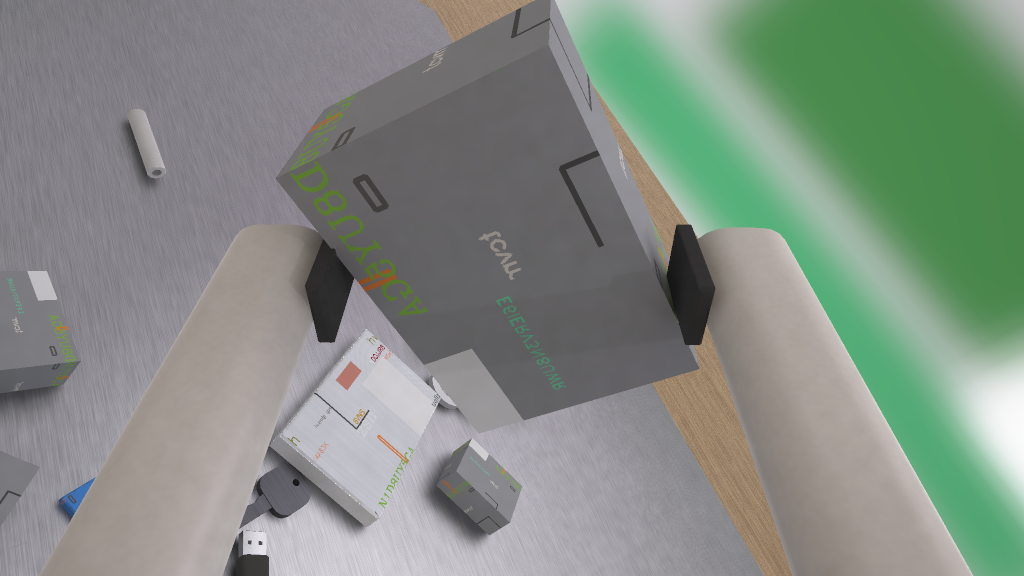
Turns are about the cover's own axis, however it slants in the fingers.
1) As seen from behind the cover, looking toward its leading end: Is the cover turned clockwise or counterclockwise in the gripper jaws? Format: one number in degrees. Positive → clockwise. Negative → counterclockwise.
-27

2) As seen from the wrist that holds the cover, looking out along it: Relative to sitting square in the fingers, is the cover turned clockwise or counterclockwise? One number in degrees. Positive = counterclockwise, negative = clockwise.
27

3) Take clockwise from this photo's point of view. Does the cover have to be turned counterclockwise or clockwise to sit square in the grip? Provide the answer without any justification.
Clockwise
